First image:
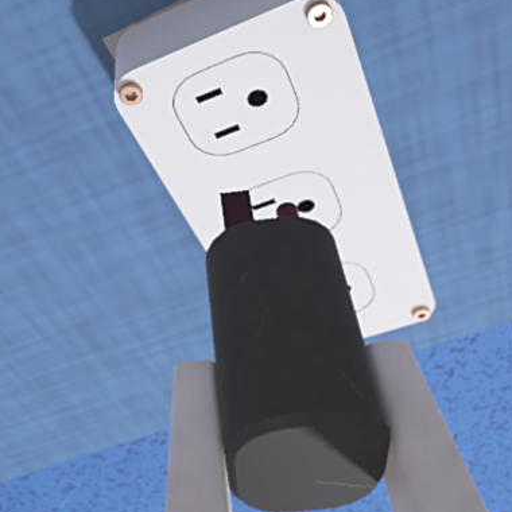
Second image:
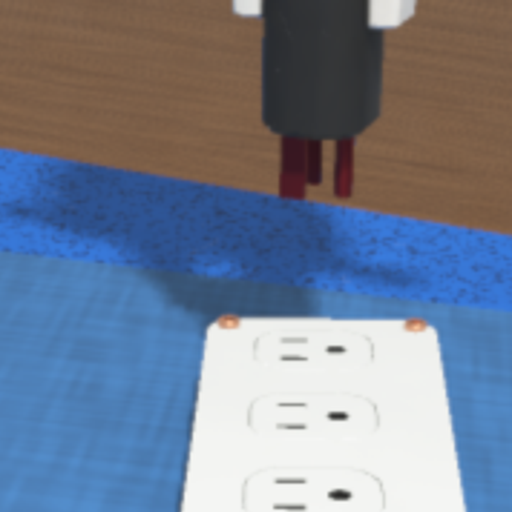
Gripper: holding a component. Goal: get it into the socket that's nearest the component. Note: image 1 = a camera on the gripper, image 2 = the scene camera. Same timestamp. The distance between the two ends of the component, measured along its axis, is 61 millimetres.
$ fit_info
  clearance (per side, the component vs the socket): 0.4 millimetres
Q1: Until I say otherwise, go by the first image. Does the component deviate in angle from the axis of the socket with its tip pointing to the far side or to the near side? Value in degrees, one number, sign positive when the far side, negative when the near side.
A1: 0

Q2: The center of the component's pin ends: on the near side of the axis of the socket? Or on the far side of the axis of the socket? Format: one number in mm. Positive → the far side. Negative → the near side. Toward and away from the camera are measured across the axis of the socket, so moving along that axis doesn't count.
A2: -0.1

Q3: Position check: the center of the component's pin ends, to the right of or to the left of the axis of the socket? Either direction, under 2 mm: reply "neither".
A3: neither

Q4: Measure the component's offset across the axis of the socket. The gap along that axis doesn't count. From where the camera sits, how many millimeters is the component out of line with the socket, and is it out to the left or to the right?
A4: 0.9 mm, to the right

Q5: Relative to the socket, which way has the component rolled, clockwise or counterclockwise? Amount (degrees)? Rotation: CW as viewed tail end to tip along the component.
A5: Clockwise, 18°

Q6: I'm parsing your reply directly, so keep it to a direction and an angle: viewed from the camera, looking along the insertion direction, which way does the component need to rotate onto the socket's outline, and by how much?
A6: counterclockwise 18°
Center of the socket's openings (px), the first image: (236, 106)
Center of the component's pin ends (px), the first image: (259, 211)
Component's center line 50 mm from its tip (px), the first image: (296, 411)
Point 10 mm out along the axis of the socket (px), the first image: (240, 129)
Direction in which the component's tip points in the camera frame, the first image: [-0.04, -0.70, 0.72]
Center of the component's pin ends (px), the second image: (320, 193)
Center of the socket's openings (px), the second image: (313, 349)
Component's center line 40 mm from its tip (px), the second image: (324, 24)
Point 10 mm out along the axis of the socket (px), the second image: (314, 312)
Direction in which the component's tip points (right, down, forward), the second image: [-0.01, 0.84, 0.54]
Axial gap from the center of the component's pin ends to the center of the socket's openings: 40.9 mm
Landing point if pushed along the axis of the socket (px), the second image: (316, 349)
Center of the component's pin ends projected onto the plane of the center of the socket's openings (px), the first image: (239, 105)
